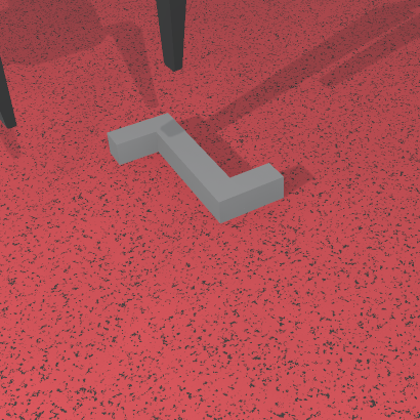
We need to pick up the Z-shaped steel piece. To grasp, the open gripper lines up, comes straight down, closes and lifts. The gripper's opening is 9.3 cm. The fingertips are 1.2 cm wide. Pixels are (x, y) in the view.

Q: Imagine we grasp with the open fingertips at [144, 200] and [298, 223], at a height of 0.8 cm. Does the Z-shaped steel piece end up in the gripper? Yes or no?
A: No
